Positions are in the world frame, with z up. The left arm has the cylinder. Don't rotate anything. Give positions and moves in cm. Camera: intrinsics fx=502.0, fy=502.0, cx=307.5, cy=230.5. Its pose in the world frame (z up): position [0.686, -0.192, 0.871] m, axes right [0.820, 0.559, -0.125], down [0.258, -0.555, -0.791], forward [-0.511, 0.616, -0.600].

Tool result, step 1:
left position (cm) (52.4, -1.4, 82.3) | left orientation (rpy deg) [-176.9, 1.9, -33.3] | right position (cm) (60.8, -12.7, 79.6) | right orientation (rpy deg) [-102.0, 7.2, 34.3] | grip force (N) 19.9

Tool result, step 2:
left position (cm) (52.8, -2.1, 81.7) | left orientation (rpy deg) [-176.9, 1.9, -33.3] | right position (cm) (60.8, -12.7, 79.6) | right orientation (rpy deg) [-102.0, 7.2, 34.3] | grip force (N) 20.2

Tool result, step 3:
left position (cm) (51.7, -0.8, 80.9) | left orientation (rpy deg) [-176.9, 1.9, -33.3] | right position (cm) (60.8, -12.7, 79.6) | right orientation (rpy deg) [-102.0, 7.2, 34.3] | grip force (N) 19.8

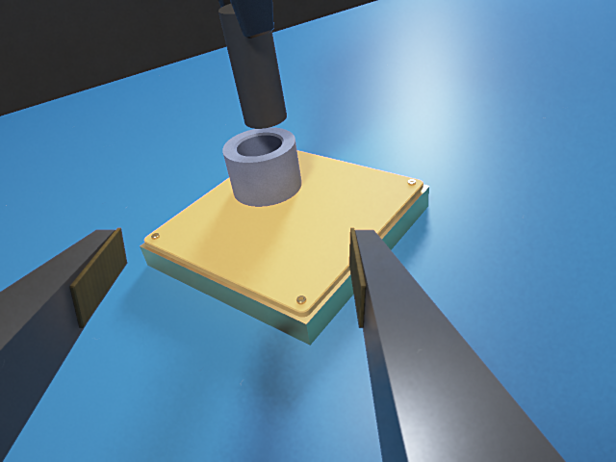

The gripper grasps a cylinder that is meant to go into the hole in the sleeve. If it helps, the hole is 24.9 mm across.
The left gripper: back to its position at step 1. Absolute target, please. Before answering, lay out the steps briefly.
Now at (51.7, -0.8, 80.9)
Move by (0.7, -0.6, 1.4)
x: 51.7 + 0.7 = 52.4
y: -0.8 - 0.6 = -1.4
z: 80.9 + 1.4 = 82.3
Answer: (52.4, -1.4, 82.3)
